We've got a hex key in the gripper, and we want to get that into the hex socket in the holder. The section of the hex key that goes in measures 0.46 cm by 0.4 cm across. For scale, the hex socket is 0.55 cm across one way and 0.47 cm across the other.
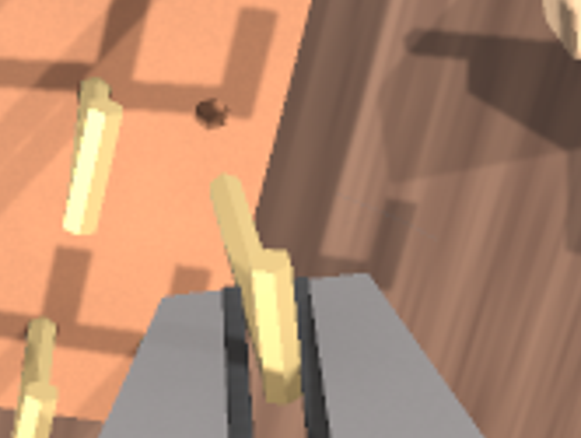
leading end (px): (224, 187)
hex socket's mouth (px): (211, 114)
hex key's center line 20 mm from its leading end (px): (249, 270)
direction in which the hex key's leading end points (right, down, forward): [-0.22, -0.35, 0.91]
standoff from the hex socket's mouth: 24.6 mm
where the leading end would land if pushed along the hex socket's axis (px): (217, 107)
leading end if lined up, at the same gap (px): (218, 194)

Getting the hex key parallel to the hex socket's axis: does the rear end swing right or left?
left

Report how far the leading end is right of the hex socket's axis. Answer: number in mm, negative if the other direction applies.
0.9

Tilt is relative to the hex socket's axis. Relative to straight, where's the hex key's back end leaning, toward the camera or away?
It's leaning away from the camera.

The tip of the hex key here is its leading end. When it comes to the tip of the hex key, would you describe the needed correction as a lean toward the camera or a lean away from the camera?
Away

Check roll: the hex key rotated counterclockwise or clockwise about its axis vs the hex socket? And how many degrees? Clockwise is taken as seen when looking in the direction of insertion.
Can't tell exactly from this view: somewhere between 7° counterclockwise and 36° counterclockwise. I'd look again from closer, or from another side.

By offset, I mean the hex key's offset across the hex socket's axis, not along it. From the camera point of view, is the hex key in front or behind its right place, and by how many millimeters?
In front, 0.9 mm
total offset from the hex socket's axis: 1.3 mm
